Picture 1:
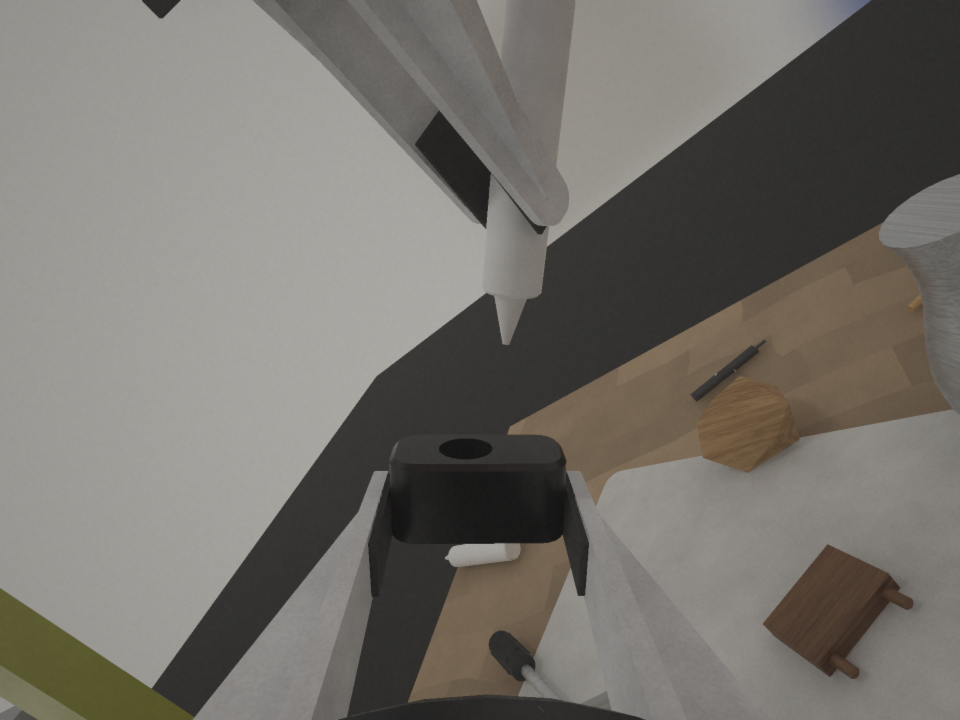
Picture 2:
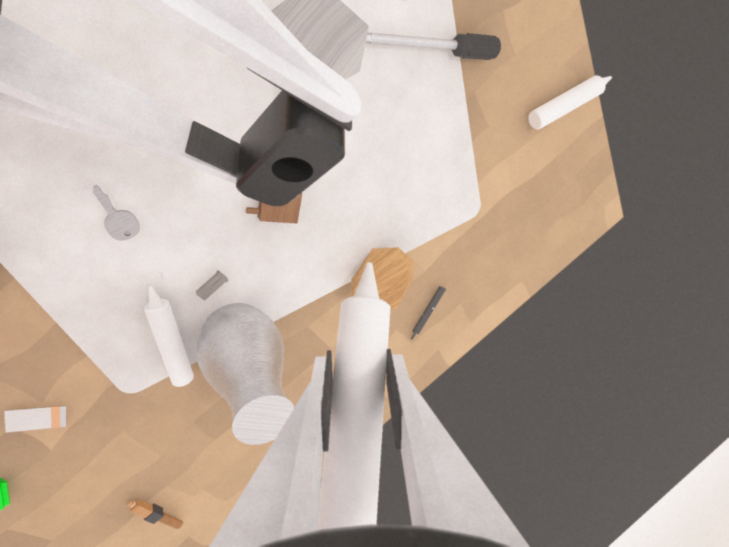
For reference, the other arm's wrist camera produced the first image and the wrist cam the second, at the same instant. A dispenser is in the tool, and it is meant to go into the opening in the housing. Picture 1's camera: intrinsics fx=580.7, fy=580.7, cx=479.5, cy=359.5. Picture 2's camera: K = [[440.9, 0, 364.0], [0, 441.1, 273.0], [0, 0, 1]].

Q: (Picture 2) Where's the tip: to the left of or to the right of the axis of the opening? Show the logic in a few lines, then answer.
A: Tip at (369, 263), opening at (292, 170)
Gap along the axis ≈ 16.9 mm
Pushed straight in, it lands at (367, 225)
Its miss has a component of 74.2 px to the right
Scale that way ≈ 2.8 px/mm
Offset = 74.2 / 2.8 = 26.5 mm
So: Right
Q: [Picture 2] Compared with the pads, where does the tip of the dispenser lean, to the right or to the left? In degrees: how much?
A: 7° right
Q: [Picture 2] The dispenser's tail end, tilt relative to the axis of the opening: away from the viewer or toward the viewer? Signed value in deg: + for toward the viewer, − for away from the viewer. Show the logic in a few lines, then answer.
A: If it were straight, the dispenser would be seen about 66° from end-on
It's seen about 66° from end-on
Its tail end leans 66 - 66 = 0°
So: 0
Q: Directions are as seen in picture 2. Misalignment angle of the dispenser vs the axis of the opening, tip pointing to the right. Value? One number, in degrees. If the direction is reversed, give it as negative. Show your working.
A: Tip at (369, 263)
50 mm back along its center line: (357, 398)
If it were straight, that would be at (374, 398)
The difference has a component of 17.0 px to the left
At about 2.96 px/mm, that's 17.0 / 2.96 = 5.7 mm
Its tail end leans asin(5.7 / 50) = 7° that way, so its tip points to the right
So: 7
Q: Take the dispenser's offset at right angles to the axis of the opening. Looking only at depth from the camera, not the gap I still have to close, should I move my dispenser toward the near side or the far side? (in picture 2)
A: Toward the near side.
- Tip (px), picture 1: (505, 343)
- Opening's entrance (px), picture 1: (465, 448)
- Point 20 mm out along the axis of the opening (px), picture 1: (465, 369)
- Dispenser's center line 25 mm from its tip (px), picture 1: (514, 263)
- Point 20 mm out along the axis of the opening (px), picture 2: (290, 225)
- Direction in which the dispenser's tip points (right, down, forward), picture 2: [0.08, -0.92, 0.39]
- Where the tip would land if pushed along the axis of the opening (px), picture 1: (505, 395)
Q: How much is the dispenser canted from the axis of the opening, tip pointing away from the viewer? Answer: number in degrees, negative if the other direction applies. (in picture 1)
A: 5
